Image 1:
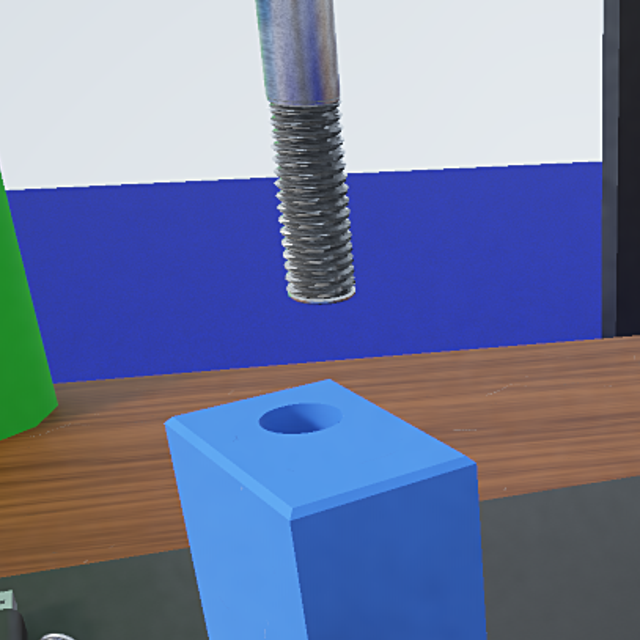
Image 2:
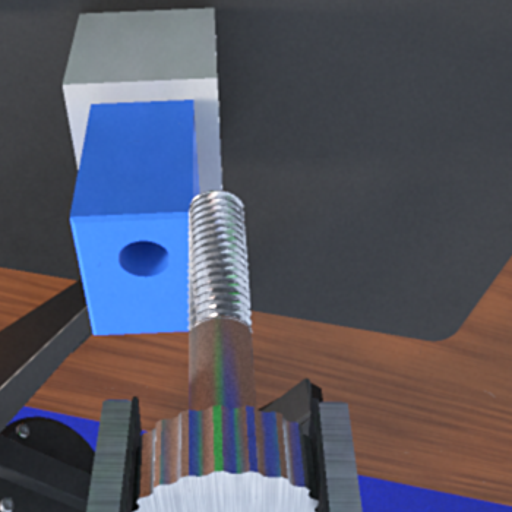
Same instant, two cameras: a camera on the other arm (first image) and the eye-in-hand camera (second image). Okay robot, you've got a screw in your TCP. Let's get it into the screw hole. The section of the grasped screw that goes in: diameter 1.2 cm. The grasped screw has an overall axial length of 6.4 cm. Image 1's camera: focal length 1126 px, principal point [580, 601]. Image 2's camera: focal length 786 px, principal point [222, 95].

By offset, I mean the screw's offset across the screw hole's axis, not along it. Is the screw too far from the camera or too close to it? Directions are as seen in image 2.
Too close to the camera, by 27 mm.

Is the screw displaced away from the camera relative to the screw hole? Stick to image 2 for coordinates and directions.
No

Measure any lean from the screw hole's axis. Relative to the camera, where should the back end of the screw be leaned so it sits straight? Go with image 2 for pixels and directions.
Toward the camera

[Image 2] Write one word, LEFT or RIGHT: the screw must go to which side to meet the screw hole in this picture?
LEFT

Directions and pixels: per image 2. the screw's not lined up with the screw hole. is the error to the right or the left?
to the right

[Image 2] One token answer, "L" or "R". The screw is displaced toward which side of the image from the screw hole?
R
